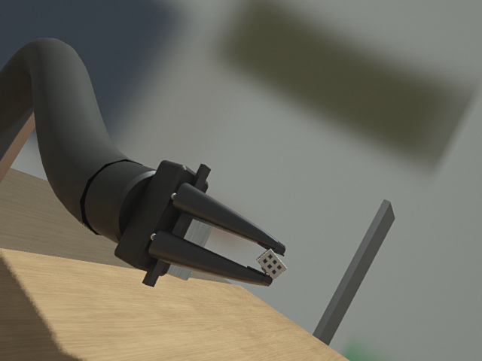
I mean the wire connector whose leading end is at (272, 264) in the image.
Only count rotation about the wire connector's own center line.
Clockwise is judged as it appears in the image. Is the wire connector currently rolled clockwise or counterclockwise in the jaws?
Clockwise
